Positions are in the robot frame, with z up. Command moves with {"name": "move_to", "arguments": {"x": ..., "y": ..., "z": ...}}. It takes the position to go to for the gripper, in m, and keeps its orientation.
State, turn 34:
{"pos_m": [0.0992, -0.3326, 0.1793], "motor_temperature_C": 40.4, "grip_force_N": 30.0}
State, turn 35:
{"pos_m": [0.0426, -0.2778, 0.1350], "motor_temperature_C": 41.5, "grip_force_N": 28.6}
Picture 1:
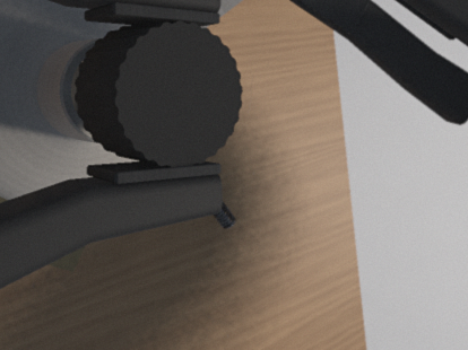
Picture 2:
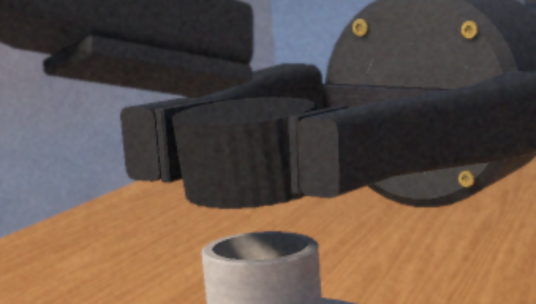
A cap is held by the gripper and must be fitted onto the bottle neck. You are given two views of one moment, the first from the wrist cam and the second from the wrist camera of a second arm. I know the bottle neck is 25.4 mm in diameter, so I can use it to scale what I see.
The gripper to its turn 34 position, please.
{"name": "move_to", "arguments": {"x": 0.0992, "y": -0.3326, "z": 0.1793}}
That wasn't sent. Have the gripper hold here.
{"name": "move_to", "arguments": {"x": 0.0426, "y": -0.2778, "z": 0.1350}}
